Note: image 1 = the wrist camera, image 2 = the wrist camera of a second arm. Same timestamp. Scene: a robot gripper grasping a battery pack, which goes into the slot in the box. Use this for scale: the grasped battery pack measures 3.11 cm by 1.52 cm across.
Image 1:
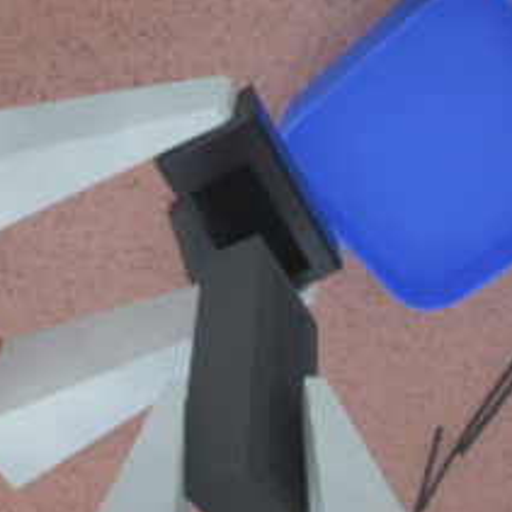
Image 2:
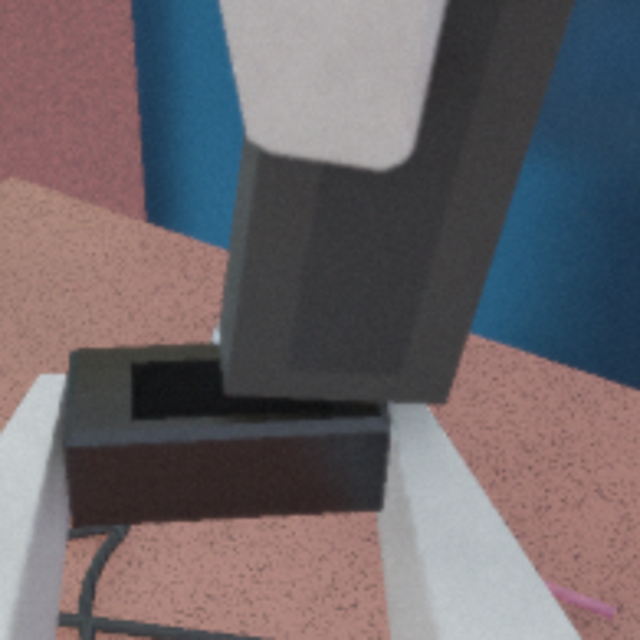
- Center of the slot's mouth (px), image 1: [252, 231]
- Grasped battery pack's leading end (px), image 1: [262, 290]
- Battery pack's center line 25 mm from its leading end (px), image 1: [258, 364]
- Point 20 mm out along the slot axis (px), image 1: [254, 275]
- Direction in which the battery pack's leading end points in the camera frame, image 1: [0.04, -0.77, 0.64]
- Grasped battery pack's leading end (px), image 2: [329, 367]
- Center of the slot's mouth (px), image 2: [238, 385]
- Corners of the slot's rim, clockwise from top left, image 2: [130, 362], [336, 353], [354, 409], [131, 420]
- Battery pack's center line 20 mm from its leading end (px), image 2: [355, 247]
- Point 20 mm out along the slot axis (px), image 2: [238, 262]
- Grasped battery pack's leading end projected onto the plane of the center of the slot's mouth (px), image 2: [327, 398]
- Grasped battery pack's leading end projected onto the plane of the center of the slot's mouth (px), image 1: [261, 279]

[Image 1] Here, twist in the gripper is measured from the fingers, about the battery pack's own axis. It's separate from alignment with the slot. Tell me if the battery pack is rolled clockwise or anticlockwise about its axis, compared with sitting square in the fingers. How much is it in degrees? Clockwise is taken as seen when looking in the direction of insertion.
28° anticlockwise

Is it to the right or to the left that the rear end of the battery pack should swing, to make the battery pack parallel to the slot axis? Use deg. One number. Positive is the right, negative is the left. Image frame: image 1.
4

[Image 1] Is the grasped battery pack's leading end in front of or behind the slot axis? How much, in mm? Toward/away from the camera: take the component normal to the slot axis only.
13.3 mm behind

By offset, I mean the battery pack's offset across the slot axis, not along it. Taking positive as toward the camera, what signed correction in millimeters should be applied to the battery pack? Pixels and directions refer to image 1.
+13.3 mm

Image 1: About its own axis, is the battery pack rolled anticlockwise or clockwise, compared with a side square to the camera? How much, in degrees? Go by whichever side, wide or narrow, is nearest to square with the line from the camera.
30° anticlockwise

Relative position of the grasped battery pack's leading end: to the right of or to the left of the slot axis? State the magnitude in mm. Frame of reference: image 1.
1.6 mm right

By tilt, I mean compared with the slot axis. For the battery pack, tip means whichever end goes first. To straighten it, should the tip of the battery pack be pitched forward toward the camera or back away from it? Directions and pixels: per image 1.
The tip should be pitched back away from the camera.
